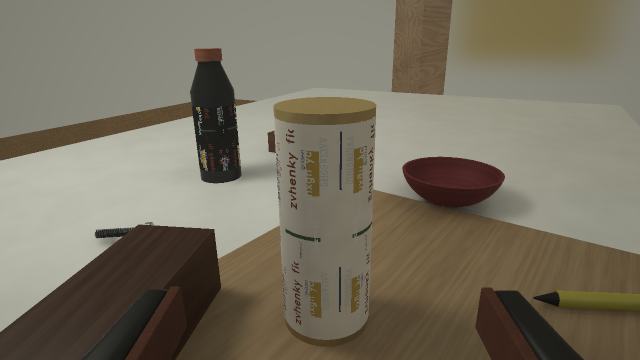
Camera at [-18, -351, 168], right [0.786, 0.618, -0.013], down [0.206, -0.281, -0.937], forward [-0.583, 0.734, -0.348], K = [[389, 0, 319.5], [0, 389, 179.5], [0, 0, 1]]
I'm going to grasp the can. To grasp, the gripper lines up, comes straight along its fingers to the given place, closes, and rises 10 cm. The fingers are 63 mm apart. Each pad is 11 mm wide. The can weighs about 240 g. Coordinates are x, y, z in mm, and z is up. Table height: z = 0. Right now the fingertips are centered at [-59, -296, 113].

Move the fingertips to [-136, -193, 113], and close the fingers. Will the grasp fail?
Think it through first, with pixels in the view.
Open fingertips: [270, 146] and [390, 146]
Their height above the table: 113 mm
Way in: clear.
The fingers overlap it by 21 mm from their tips.
Width at the pads: 51 mm
Once gripped, the pads press on it about 15° from head-on.
Weight: about 240 g
Center of mass: [325, 221]
The pads can hold that.
Answer: No.

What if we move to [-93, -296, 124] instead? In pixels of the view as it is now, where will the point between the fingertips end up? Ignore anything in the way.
[223, 218]

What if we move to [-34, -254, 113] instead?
[504, 259]

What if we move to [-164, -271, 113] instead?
[166, 176]
